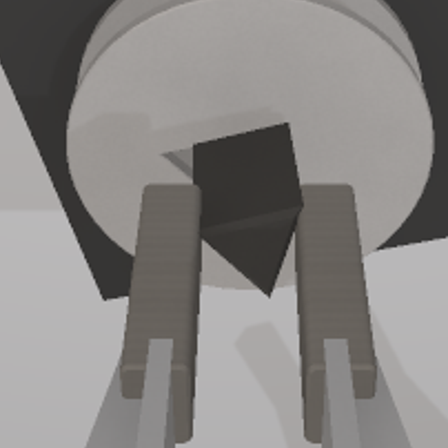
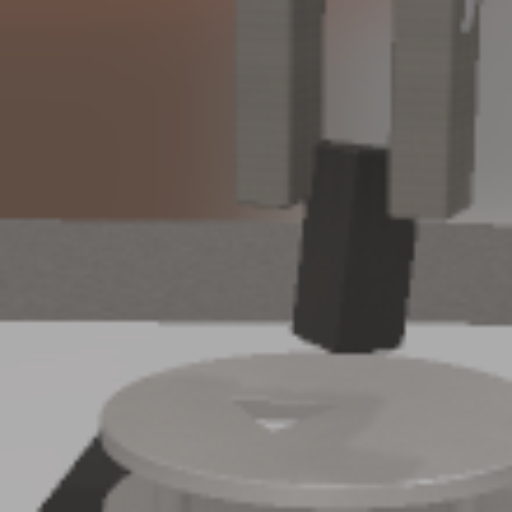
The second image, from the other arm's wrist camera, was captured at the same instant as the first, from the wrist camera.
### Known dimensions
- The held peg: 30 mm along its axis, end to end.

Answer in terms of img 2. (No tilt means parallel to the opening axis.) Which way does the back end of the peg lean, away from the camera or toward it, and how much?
Away from the camera, 7.9 degrees.

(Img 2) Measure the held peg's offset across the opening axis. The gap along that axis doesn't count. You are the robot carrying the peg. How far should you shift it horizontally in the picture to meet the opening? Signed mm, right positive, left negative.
-9 mm

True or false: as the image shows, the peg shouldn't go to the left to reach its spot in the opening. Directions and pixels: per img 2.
False

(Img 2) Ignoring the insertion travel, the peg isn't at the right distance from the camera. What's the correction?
Bring it closer to the camera.

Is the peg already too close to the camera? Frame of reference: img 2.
No

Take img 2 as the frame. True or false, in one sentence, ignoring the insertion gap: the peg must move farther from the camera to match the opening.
False, it must not move farther from the camera.

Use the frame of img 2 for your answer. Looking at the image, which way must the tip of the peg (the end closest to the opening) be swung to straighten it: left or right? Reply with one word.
right

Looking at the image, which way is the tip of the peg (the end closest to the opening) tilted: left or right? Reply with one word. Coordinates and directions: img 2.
left

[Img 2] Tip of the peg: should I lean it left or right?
Right.
